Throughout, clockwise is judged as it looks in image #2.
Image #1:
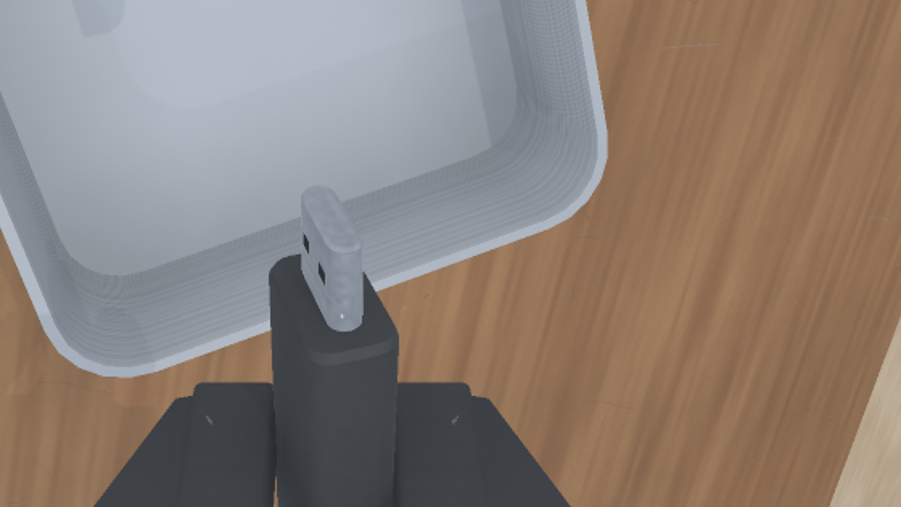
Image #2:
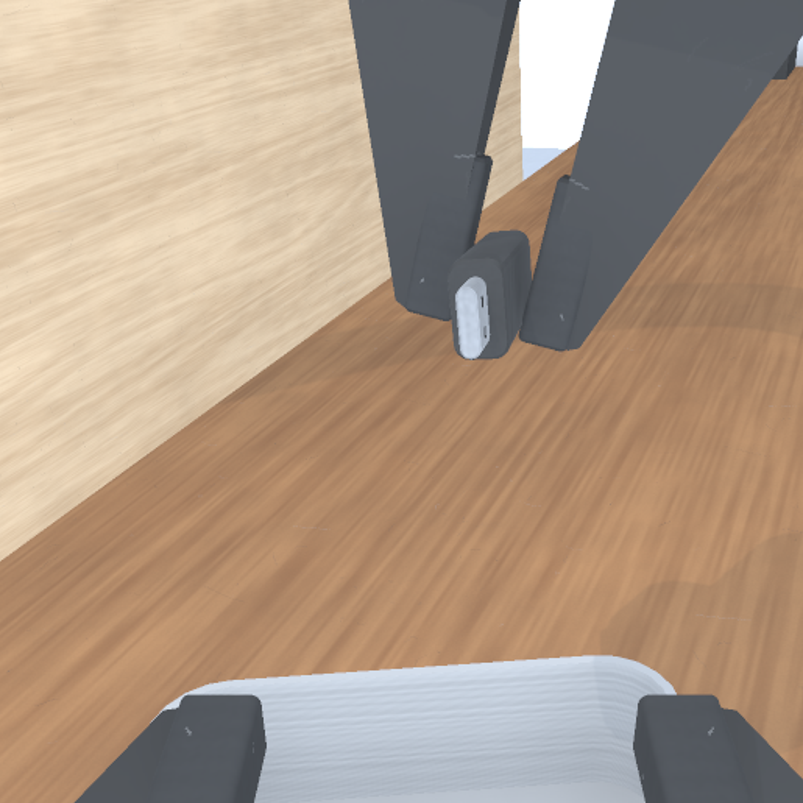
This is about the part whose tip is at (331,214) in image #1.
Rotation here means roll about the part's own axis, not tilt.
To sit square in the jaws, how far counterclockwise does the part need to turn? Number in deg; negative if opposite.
-18
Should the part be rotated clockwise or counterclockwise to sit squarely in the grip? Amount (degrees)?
clockwise, 18 deg
